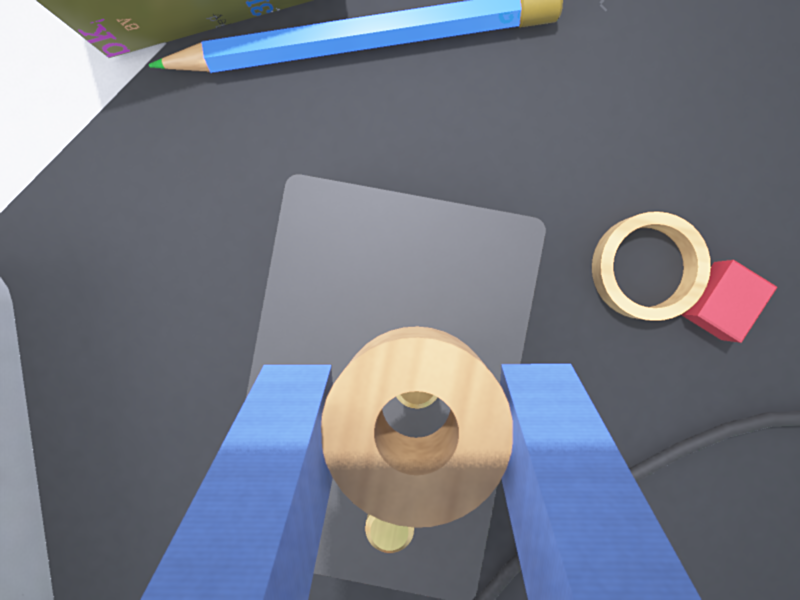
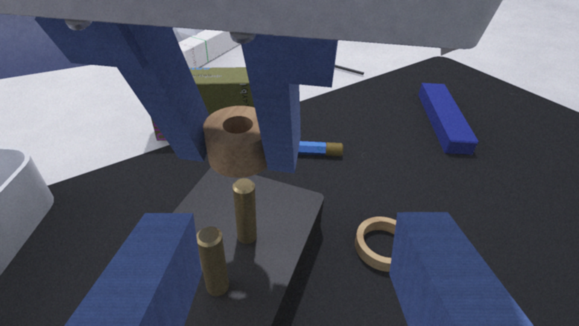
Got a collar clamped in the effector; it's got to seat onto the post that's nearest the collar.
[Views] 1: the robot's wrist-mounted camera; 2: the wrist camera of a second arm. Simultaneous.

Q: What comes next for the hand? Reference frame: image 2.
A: It's lined up and straight, so slide it straight on.
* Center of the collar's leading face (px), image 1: [416, 403]
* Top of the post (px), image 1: [417, 385]
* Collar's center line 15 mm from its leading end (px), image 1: [416, 431]
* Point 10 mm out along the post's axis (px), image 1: [417, 395]
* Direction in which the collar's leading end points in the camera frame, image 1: [0.03, -0.04, 1.00]
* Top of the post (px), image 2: [243, 184]
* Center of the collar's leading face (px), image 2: [240, 156]
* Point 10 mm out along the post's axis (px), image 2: [242, 167]
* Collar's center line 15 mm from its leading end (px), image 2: [237, 126]
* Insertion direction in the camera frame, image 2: [-0.02, 0.76, 0.65]
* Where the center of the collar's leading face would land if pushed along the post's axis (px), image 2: [242, 184]
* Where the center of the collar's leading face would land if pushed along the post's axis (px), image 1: [415, 386]

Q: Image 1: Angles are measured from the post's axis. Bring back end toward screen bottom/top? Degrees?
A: Toward screen top, 2°

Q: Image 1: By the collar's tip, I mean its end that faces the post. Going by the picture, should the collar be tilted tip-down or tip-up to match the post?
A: tip-down
